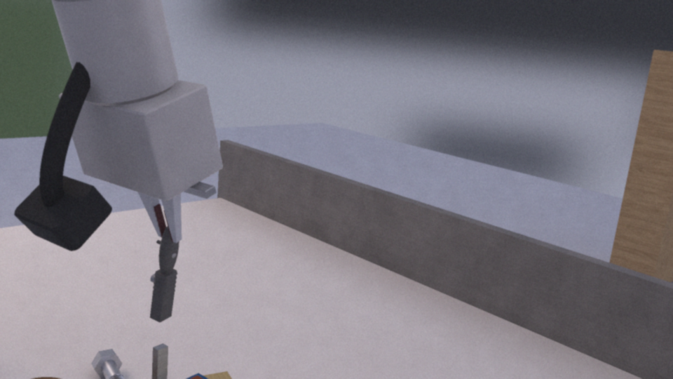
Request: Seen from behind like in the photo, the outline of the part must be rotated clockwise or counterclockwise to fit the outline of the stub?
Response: clockwise
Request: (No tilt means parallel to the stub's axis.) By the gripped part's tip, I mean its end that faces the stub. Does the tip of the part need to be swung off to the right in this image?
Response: Yes.
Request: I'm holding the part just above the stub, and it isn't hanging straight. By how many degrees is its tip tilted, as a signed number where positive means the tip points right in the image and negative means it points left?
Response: -4°
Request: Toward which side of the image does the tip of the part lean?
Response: Left
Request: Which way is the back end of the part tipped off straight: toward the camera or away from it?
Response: The back end is tipped toward the camera.
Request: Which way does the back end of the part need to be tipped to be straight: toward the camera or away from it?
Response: The back end needs to be tipped away from the camera.
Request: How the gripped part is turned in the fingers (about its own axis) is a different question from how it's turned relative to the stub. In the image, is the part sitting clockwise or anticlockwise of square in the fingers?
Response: anticlockwise
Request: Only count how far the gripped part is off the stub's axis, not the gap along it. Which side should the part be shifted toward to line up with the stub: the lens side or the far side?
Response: the lens side
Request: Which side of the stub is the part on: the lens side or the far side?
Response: the far side
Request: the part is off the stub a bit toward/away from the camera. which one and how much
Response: away, 2.7 mm
